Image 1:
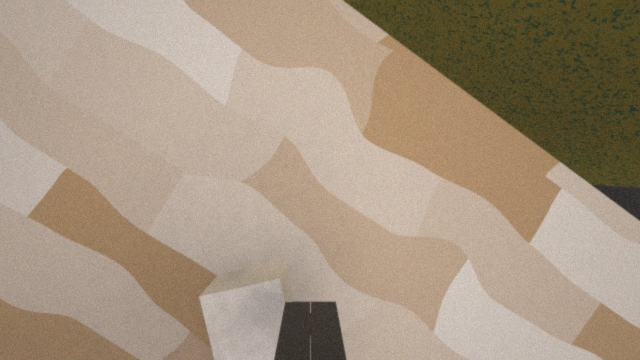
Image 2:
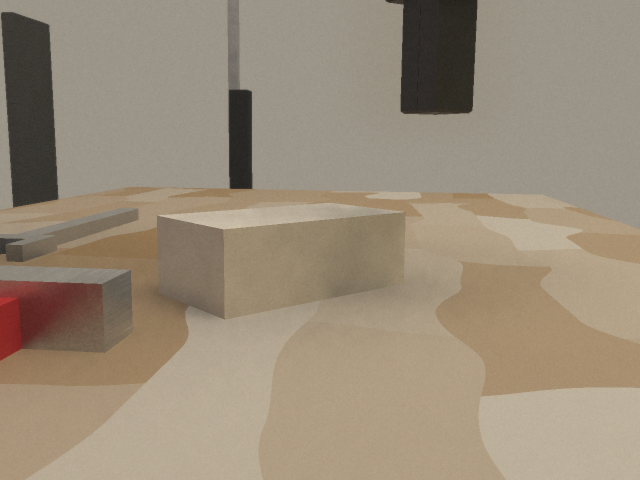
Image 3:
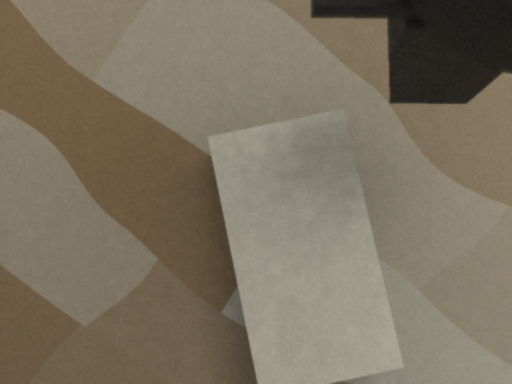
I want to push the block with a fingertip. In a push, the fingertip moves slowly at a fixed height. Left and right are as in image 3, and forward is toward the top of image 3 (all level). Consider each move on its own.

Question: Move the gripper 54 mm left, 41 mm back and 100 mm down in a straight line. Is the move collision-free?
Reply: No

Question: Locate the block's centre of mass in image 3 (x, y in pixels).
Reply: (300, 251)

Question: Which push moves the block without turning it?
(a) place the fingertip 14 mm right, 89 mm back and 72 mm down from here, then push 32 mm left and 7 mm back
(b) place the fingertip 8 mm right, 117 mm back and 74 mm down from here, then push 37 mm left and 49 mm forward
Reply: (b)

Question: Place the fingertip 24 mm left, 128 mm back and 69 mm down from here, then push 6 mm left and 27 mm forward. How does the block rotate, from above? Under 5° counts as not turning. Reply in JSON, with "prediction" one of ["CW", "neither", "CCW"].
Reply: {"prediction": "neither"}

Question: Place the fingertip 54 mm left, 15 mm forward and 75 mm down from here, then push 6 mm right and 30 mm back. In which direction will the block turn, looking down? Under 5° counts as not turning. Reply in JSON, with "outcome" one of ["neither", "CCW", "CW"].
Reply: {"outcome": "neither"}

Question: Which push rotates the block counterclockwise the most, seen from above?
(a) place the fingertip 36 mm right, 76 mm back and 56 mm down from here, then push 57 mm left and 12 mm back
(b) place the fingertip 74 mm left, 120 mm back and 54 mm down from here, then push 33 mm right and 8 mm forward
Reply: (b)

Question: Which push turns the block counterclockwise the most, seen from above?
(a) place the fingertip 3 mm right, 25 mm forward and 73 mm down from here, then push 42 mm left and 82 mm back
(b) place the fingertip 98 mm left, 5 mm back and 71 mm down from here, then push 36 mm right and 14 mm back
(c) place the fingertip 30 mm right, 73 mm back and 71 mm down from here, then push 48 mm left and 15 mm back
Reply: (a)
